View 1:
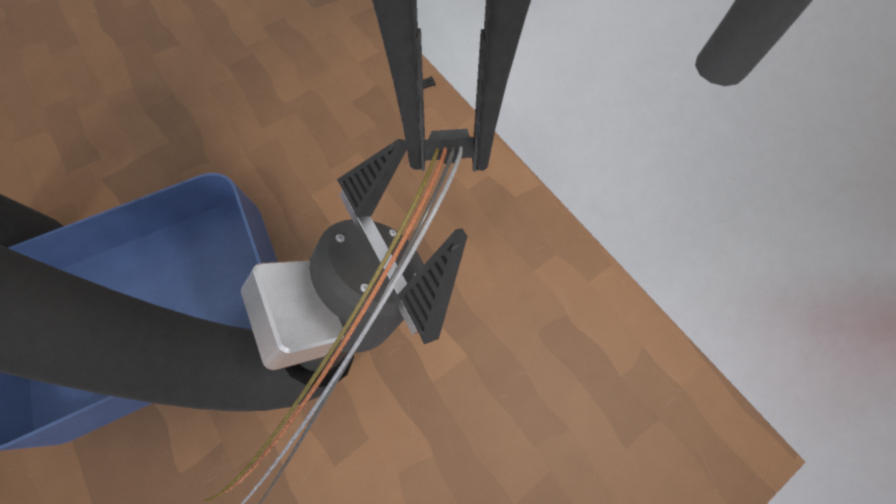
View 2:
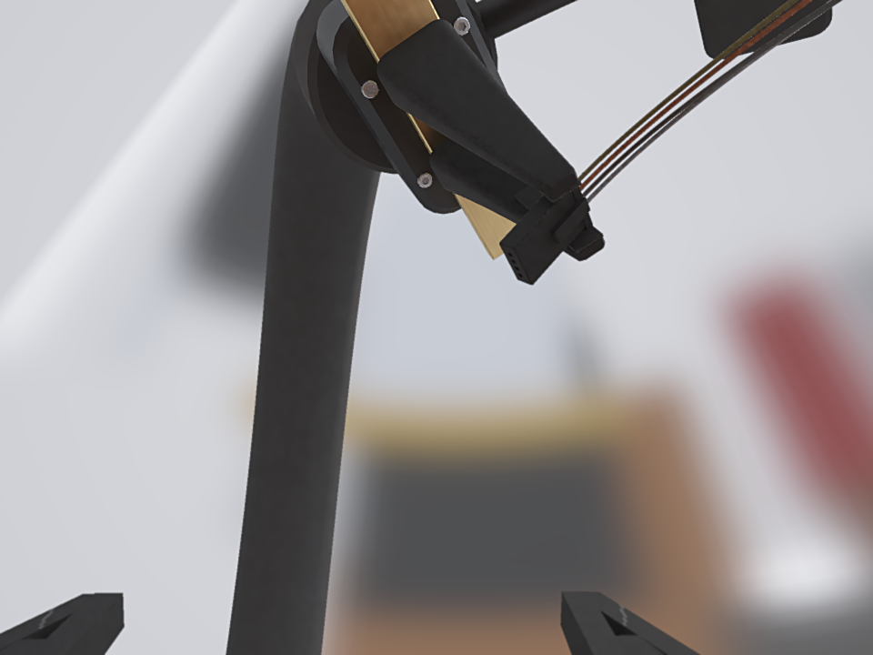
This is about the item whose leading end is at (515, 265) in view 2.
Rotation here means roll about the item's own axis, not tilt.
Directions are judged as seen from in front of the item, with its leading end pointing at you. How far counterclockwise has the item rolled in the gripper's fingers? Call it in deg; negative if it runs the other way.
-5
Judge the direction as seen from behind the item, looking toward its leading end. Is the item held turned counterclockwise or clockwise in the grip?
counterclockwise
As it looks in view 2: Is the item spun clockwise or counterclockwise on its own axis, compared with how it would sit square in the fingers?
clockwise
